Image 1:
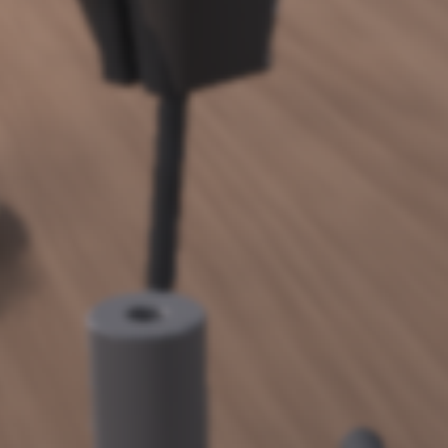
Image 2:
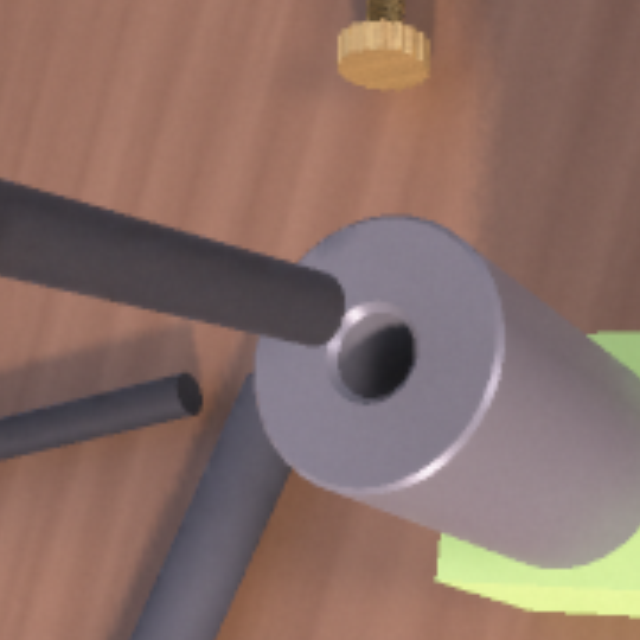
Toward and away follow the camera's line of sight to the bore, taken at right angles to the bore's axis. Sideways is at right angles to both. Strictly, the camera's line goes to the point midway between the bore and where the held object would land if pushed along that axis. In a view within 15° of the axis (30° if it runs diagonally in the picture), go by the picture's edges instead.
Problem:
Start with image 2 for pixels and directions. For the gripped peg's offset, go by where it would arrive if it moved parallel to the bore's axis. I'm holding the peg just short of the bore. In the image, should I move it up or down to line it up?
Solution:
down

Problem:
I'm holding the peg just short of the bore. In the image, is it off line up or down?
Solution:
up

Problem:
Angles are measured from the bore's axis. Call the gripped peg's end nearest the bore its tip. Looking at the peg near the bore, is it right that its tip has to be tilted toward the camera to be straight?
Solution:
No

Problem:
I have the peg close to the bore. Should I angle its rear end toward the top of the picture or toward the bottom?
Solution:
Top

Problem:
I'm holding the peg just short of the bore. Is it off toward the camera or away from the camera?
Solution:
It's off away from the camera.

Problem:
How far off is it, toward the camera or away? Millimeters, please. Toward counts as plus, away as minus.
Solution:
-2 mm
